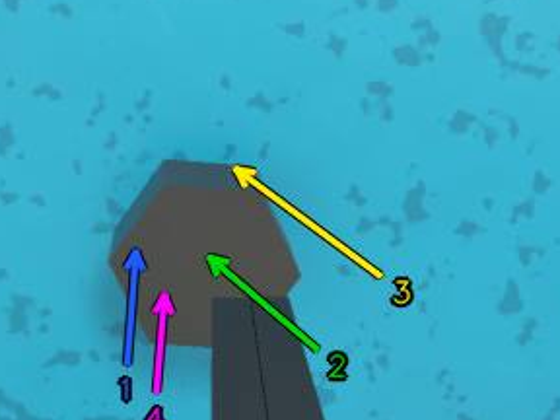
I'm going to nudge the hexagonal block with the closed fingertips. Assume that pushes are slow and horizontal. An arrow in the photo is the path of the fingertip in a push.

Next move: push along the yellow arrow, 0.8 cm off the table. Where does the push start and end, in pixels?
From (379, 275) to (236, 169)

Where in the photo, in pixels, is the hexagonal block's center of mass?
(203, 251)

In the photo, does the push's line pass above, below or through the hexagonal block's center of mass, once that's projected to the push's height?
Above it

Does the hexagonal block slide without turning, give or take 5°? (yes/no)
no
